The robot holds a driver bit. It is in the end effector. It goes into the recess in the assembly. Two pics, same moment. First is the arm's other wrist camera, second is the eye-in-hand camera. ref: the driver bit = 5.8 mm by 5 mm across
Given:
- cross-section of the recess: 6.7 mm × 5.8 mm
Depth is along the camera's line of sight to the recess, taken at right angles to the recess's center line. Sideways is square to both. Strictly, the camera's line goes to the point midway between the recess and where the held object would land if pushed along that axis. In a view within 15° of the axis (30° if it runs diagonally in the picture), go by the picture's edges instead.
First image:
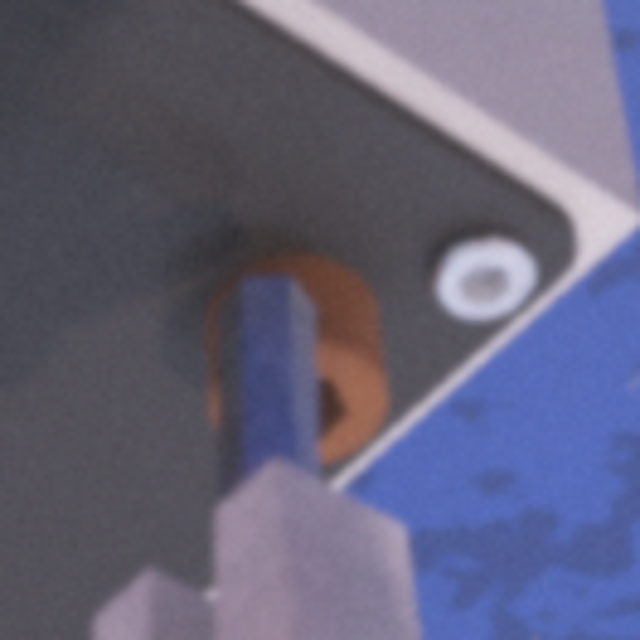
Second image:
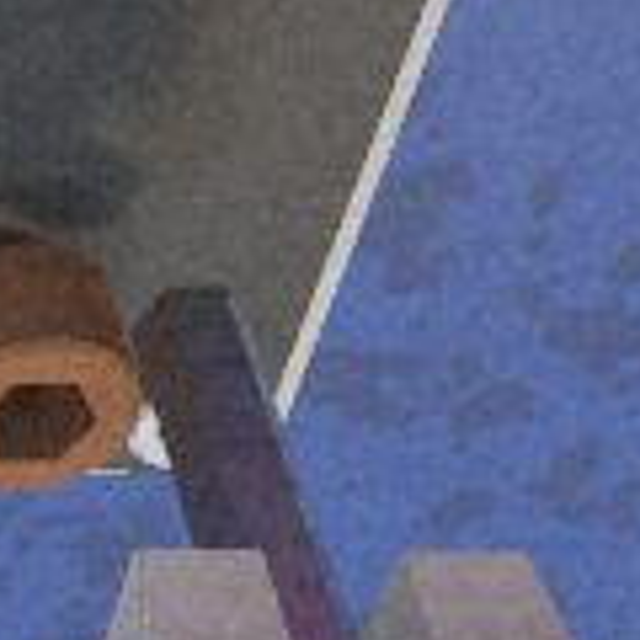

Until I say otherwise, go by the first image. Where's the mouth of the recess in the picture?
(299, 409)

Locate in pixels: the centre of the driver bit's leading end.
(266, 303)

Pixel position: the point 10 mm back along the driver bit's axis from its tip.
(268, 424)

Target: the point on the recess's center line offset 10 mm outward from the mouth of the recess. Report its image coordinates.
(308, 528)

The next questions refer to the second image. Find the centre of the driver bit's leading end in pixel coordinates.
(186, 320)

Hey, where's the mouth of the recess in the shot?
(36, 423)

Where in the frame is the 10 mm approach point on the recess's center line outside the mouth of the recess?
(72, 563)

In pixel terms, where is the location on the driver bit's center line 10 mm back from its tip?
(230, 457)

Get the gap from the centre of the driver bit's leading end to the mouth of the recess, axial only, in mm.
0 mm

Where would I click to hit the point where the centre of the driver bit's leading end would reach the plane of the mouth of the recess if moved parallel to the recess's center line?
(185, 317)

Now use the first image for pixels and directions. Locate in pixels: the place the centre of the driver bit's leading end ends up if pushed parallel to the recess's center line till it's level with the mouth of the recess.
(266, 300)

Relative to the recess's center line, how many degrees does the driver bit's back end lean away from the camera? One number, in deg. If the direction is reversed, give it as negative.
0

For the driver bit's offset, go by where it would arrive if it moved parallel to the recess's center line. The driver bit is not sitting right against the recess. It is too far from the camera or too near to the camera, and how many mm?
Too near to the camera, by 10 mm.

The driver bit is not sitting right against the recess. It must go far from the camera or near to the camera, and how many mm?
Far from the camera, by 10 mm.

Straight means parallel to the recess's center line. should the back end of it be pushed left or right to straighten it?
right

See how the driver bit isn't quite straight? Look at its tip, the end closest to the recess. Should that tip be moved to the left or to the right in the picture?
Left
